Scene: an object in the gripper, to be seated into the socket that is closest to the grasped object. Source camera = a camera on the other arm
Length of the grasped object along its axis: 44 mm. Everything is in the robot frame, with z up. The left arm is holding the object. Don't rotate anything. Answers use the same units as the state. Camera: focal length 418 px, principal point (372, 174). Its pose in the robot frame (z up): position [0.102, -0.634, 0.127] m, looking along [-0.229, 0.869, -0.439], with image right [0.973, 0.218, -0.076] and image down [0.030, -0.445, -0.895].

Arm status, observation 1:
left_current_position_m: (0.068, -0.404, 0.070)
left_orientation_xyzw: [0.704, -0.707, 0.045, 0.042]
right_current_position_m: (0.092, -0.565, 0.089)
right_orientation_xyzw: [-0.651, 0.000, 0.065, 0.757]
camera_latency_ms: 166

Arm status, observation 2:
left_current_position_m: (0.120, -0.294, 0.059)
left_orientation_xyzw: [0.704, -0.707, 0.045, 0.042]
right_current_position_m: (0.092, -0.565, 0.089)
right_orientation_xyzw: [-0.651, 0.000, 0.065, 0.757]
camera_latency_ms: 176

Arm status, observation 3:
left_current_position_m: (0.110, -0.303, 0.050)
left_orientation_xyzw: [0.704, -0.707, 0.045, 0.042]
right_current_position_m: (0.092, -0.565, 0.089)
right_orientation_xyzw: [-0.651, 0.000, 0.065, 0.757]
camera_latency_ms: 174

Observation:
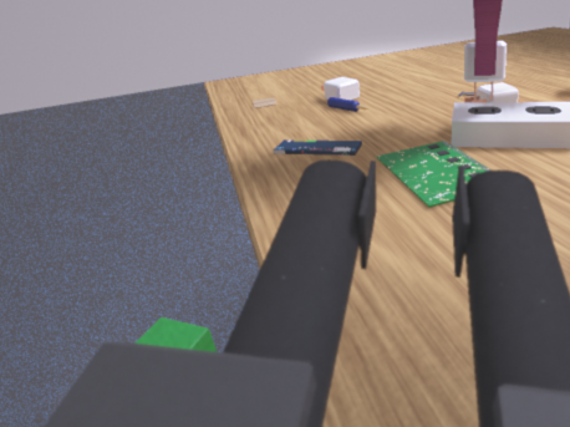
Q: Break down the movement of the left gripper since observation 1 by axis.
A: (0.042, 0.101, -0.020)

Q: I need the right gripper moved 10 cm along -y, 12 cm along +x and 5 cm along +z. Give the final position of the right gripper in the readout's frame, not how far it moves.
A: (0.212, -0.665, 0.139)
